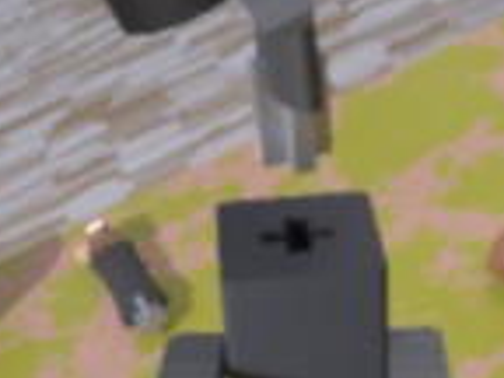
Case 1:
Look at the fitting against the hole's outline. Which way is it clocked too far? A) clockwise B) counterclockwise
B
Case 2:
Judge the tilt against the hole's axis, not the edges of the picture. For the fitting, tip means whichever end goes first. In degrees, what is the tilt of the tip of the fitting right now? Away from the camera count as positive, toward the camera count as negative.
+5°
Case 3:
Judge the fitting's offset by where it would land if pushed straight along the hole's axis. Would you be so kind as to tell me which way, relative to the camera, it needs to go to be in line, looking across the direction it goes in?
Away from the camera
